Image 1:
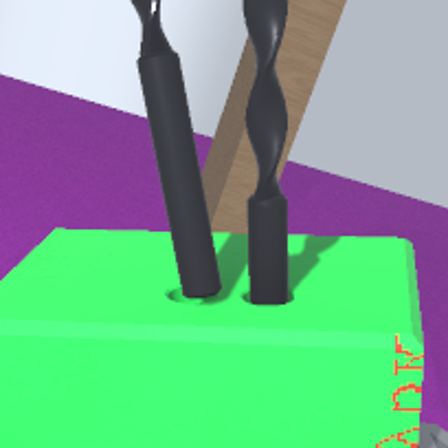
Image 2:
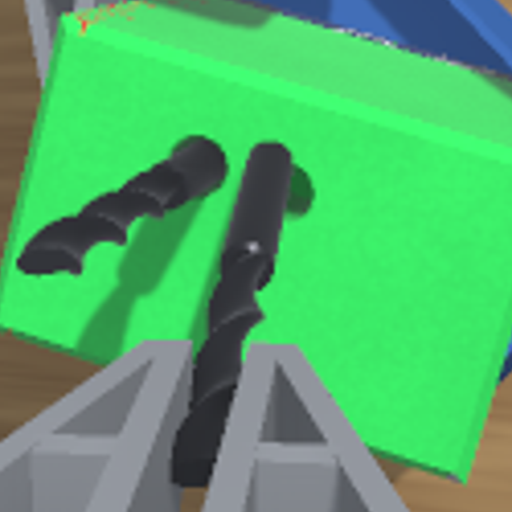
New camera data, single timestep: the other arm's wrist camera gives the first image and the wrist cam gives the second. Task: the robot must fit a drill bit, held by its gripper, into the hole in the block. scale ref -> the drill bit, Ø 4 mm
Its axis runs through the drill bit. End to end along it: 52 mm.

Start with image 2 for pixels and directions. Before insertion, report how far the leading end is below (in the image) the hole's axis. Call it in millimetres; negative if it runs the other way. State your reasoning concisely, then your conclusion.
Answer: Leading end at [270, 161], hole at [282, 194]
Gap along the axis ≈ 0.9 mm
Pushed straight in, it lands at [272, 159]
Its miss has a component of 34.3 px up in the image
Scale that way ≈ 11.5 px/mm
Offset = 34.3 / 11.5 = 3.0 mm
Answer: -3.0

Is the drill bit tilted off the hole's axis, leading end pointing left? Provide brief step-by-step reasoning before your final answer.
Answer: Leading end at [270, 161]
50 mm back along its center line: [203, 459]
If it were straight, that would be at [85, 295]
The difference has a component of 109.2 px right
At about 17.13 px/mm, that's 109.2 / 17.13 = 6.4 mm
Its rear end leans asin(6.4 / 50) = 7° that way, so its leading end points left
Answer: Yes

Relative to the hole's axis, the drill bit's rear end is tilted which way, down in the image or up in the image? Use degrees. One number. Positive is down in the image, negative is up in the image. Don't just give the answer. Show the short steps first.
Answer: Leading end at [270, 161]
50 mm back along its center line: [203, 459]
If it were straight, that would be at [85, 295]
The difference has a component of 164.1 px down in the image
At about 17.17 px/mm, that's 164.1 / 17.17 = 9.6 mm
Its rear end leans asin(9.6 / 50) = 11° that way, so its leading end points up in the image
Answer: 11
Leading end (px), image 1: [203, 295]
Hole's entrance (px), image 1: [193, 292]
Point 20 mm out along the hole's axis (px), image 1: [183, 93]
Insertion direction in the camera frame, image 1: [0.00, 0.91, 0.42]
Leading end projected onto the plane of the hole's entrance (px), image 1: [203, 303]
